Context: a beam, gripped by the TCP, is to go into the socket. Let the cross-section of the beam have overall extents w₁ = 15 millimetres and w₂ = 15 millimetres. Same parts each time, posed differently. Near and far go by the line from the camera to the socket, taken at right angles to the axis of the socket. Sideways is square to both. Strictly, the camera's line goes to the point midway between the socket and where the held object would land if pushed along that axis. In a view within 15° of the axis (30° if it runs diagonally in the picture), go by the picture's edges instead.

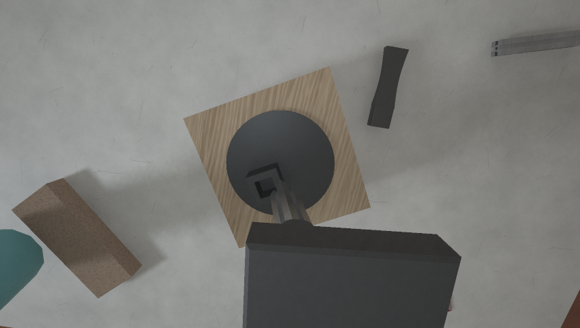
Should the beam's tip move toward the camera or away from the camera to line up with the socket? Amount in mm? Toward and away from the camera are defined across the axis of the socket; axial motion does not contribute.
Away, 7.7 mm
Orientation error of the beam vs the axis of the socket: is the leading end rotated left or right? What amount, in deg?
Left, 7°
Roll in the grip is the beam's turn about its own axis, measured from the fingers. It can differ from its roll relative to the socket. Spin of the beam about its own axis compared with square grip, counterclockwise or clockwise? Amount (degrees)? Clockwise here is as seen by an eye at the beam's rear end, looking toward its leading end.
Clockwise, 29°
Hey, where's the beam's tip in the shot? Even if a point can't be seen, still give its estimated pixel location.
(283,192)
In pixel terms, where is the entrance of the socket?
(266,187)
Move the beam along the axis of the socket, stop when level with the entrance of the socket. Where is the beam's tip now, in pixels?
(283,182)
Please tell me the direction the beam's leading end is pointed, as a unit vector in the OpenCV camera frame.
[-0.13, -0.24, 0.96]

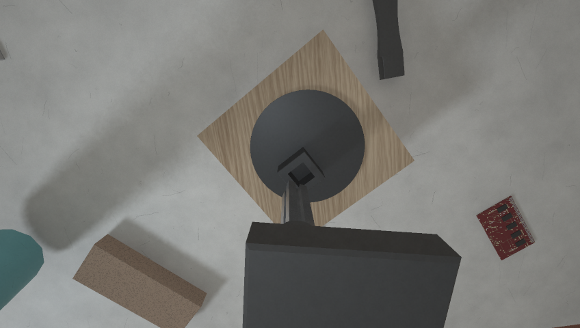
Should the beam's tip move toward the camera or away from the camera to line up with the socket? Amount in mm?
Toward, 8.6 mm
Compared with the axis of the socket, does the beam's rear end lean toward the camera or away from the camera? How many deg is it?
0°
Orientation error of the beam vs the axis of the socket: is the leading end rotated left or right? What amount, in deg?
0°
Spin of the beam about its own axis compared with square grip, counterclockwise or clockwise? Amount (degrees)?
Clockwise, 16°
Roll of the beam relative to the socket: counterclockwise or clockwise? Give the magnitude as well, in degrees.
Counterclockwise, 31°
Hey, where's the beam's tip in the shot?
(294,191)
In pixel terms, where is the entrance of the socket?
(301,175)
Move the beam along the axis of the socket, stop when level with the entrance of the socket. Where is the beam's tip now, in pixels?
(294,186)
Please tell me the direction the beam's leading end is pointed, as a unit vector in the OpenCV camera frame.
[-0.01, -0.25, 0.97]

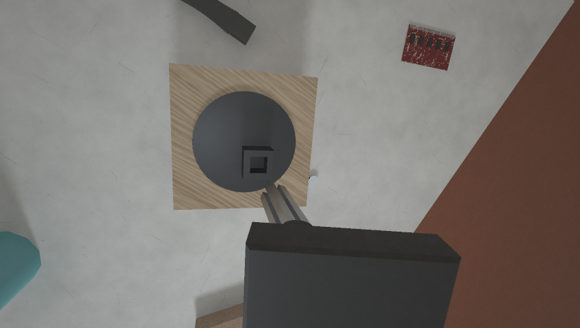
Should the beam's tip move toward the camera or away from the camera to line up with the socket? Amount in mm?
Toward, 9.8 mm
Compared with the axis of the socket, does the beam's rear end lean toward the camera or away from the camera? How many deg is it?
0°
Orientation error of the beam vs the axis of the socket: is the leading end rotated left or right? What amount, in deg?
0°
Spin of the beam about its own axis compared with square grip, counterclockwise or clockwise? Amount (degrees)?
Clockwise, 19°
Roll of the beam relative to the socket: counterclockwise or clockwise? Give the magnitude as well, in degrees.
Clockwise, 19°
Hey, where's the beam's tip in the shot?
(272,192)
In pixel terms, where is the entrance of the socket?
(258,165)
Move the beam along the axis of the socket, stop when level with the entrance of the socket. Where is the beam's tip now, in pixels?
(263,173)
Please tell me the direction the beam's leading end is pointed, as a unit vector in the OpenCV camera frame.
[-0.24, -0.24, 0.94]

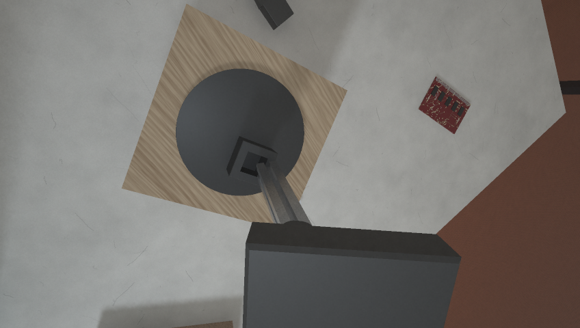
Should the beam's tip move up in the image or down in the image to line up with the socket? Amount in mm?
Up, 4.7 mm
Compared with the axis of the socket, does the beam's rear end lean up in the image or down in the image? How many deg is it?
Down, 13°
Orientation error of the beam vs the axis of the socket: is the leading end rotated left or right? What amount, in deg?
Right, 1°
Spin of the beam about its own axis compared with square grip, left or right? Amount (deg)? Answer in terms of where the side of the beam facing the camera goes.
Left, 10°
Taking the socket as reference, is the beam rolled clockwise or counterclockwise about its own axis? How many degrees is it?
Counterclockwise, 30°
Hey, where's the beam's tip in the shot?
(267,170)
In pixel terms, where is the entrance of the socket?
(254,164)
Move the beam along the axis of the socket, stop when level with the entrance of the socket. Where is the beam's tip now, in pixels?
(266,169)
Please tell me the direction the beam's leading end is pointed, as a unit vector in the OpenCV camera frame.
[-0.29, -0.45, 0.84]

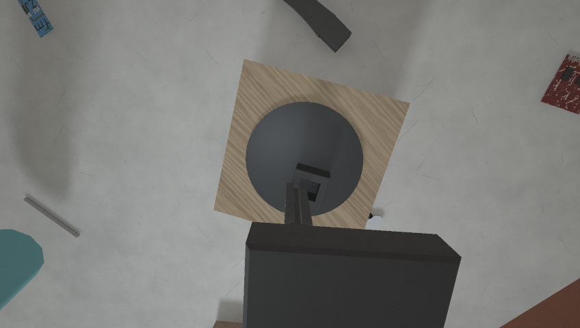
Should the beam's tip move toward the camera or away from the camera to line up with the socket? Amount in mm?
Toward, 2.0 mm
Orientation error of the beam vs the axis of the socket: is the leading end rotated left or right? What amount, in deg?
Left, 6°
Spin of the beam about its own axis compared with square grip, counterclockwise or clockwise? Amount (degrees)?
0°
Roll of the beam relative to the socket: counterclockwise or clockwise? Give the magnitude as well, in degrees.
Counterclockwise, 10°
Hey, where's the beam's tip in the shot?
(295,192)
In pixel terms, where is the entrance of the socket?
(308,190)
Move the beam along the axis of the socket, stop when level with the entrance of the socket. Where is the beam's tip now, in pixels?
(296,189)
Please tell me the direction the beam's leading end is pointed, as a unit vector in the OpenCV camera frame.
[0.00, -0.24, 0.97]

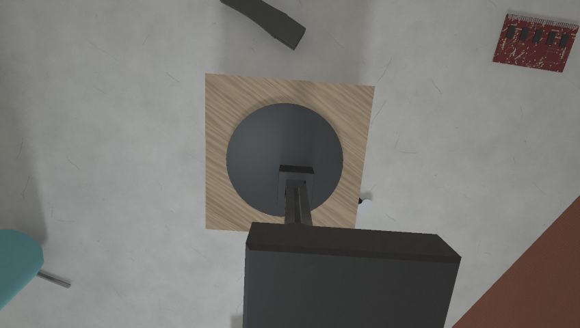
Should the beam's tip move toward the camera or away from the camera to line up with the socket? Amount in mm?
0.0 mm
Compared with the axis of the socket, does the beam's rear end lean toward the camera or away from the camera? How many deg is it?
0°
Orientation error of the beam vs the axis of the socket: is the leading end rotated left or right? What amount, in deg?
0°
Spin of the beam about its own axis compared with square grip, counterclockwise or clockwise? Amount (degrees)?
0°
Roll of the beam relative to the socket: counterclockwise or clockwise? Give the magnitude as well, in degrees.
0°
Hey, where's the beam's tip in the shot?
(295,192)
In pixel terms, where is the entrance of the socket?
(295,189)
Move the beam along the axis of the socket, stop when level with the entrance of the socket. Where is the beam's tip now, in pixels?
(295,189)
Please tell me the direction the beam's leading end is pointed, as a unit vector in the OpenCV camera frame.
[0.00, -0.24, 0.97]
